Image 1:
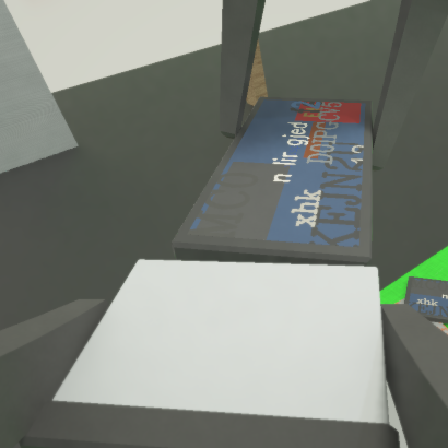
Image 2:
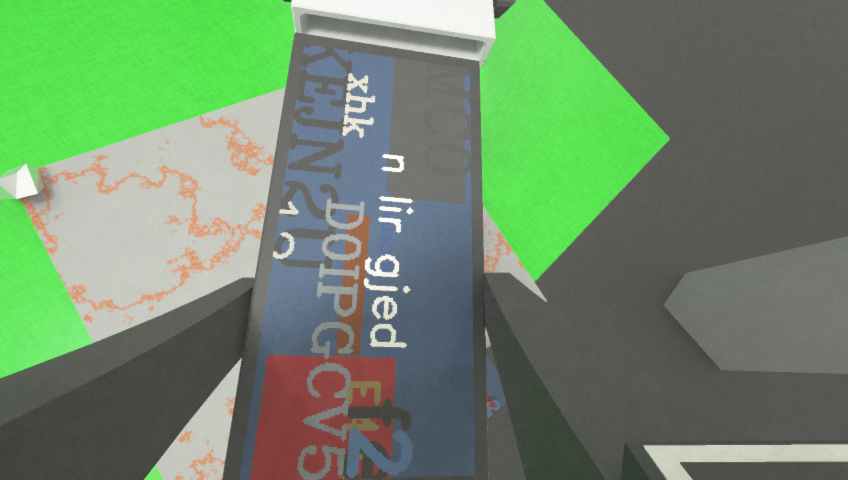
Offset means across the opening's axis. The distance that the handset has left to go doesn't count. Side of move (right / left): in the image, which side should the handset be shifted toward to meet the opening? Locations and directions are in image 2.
Right
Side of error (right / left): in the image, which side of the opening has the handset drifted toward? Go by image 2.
Left
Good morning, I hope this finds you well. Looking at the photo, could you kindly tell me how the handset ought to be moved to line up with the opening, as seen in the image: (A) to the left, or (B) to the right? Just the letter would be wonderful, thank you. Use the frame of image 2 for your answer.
B
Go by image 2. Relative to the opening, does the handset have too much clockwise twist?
No.
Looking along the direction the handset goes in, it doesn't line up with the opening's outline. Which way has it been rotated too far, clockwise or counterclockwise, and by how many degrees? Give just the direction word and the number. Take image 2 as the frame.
counterclockwise 2
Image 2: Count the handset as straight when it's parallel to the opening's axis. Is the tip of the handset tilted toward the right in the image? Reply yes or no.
yes
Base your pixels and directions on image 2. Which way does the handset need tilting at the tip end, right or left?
Left
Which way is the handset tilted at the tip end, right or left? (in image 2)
Right
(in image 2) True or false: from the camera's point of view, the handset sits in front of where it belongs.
True
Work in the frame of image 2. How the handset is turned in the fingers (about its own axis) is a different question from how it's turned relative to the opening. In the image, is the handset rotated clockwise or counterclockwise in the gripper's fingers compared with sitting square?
clockwise
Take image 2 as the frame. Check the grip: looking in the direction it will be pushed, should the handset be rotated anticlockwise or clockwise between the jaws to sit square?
It should be rotated anticlockwise between the jaws.
